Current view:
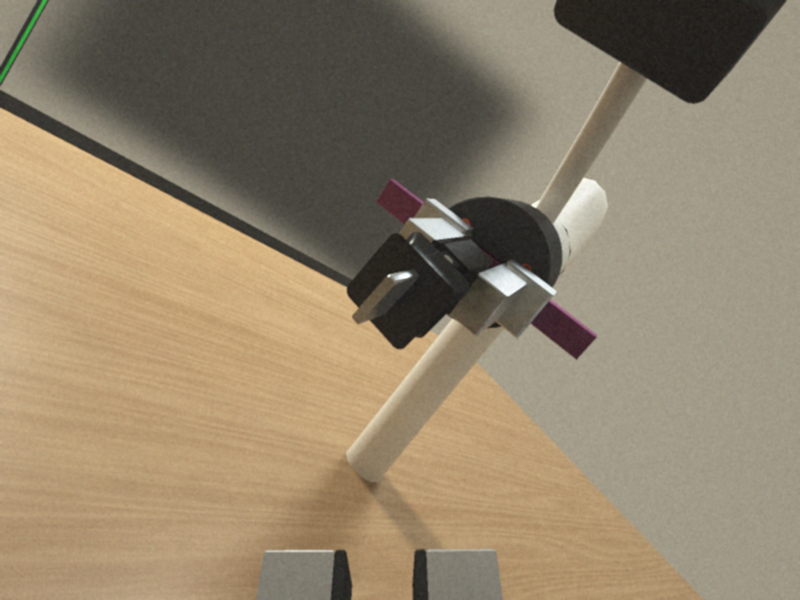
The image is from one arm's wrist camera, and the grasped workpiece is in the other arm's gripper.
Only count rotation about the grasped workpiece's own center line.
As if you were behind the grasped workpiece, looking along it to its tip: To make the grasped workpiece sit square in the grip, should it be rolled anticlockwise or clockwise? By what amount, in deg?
Clockwise, 8°

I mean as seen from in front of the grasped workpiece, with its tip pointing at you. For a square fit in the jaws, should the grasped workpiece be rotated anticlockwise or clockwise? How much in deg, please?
Anticlockwise, 8°

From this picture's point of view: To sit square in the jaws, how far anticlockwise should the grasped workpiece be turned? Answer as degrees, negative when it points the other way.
8
